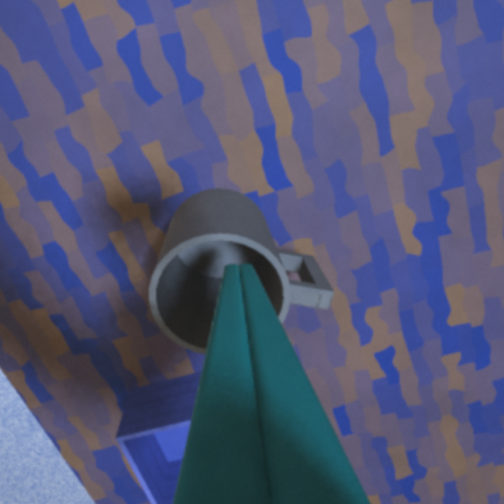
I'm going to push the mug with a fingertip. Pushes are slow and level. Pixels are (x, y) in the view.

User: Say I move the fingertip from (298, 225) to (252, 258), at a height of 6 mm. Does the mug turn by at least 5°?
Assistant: Yes.
